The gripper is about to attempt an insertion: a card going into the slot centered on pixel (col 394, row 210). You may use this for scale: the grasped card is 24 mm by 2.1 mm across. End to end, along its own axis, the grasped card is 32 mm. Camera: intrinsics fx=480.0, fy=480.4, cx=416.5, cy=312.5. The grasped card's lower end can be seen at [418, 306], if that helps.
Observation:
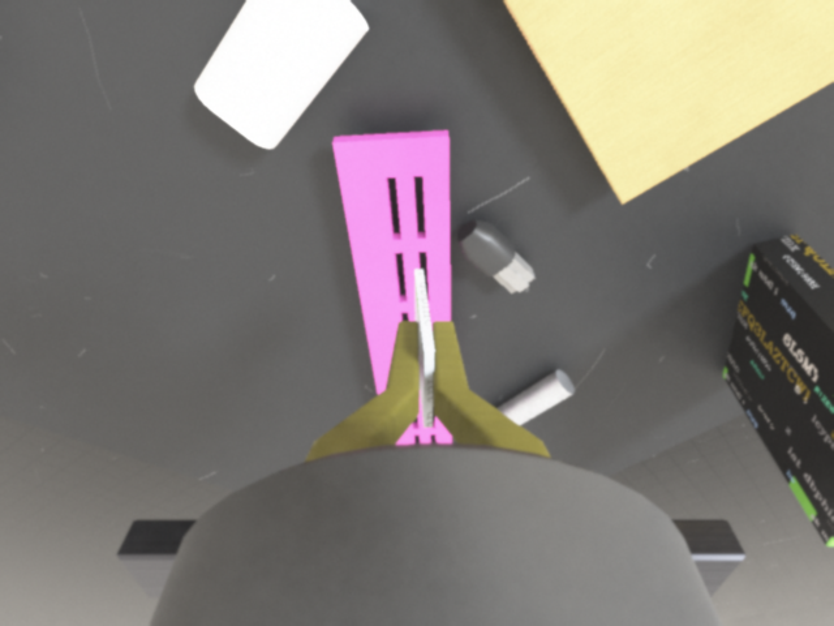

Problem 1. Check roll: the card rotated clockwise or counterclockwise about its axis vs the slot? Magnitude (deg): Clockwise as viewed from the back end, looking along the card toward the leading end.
3 degrees clockwise
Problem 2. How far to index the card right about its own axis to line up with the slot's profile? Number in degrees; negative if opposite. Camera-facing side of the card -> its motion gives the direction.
-3
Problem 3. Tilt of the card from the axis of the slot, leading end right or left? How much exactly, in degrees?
3 degrees left
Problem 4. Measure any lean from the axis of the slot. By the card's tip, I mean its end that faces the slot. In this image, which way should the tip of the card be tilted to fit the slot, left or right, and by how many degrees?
Right, 3 degrees
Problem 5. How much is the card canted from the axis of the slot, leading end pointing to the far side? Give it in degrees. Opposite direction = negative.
+6
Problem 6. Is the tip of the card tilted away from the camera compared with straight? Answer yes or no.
yes
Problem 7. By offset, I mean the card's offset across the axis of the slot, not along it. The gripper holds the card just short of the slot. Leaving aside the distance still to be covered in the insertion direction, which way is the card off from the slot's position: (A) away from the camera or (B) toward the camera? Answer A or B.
B
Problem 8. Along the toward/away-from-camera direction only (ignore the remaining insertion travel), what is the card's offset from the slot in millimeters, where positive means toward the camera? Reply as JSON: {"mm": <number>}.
{"mm": 1.6}
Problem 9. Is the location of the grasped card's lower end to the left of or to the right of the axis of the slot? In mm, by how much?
8.2 mm right
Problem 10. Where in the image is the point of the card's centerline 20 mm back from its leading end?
[424, 355]
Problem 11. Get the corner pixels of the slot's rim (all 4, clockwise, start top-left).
[386, 177], [396, 177], [401, 239], [392, 240]
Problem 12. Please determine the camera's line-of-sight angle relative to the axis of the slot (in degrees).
31
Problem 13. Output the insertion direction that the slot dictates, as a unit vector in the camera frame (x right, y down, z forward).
[-0.01, -0.68, 0.73]
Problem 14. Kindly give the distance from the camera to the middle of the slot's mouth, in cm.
17.4 cm
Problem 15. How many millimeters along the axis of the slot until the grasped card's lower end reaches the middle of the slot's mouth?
52.5 mm
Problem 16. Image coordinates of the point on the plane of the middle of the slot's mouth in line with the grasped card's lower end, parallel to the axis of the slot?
[417, 206]
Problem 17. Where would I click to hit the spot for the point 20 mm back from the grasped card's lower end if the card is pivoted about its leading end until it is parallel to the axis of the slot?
[419, 362]
